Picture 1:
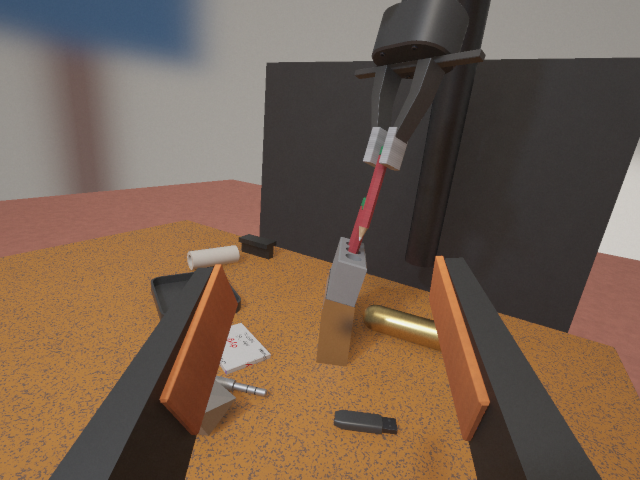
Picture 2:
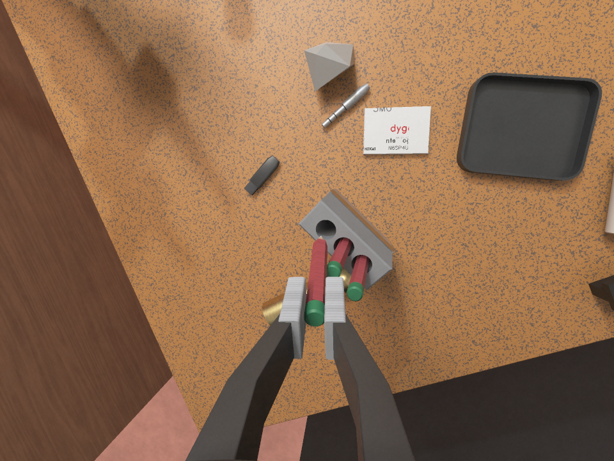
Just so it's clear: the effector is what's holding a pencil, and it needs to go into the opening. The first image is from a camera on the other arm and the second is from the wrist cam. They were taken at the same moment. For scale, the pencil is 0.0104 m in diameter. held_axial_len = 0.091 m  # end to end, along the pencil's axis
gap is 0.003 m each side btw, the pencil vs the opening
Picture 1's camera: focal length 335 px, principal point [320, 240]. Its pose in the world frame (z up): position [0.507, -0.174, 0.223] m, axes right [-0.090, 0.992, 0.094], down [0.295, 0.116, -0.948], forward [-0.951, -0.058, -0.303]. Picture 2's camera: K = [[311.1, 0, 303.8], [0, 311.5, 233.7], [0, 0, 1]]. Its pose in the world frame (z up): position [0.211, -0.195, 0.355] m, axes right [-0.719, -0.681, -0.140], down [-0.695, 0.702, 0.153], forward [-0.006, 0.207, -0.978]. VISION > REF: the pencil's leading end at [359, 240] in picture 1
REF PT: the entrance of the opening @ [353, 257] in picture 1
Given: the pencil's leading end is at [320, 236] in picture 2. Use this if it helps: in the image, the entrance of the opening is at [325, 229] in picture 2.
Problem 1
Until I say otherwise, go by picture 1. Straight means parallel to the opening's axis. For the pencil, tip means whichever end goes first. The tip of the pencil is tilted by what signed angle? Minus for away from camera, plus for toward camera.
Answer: +13°
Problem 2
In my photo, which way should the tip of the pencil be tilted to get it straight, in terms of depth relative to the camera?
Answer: Away from the camera
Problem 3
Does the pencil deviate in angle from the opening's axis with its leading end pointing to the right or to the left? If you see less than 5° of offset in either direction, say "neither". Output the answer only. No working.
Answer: neither
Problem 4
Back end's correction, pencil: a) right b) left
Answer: a
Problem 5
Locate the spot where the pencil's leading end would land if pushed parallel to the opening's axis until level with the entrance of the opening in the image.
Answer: [353, 257]
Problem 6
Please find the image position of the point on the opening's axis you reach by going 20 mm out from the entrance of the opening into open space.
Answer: [359, 238]
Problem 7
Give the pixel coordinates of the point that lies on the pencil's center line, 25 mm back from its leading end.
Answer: [366, 215]
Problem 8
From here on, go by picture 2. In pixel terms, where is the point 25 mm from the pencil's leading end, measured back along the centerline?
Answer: [319, 252]
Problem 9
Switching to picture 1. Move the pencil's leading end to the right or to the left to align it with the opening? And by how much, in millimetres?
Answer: 0.4 mm left
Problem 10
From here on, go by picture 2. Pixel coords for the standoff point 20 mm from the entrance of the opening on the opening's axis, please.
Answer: [320, 236]
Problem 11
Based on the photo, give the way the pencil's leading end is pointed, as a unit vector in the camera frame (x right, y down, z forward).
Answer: [0.08, -0.42, 0.90]
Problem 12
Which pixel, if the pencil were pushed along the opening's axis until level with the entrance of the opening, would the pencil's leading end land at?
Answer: [325, 230]
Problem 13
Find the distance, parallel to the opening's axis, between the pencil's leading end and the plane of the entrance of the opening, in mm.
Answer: 17.8 mm
